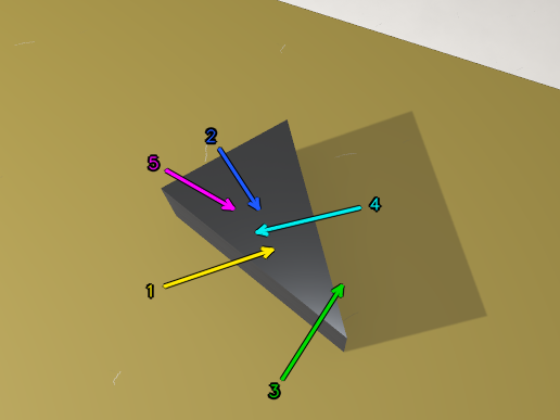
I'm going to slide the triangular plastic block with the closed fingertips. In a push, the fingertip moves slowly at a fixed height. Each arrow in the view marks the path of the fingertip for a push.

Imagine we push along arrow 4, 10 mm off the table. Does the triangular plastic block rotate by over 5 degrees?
No
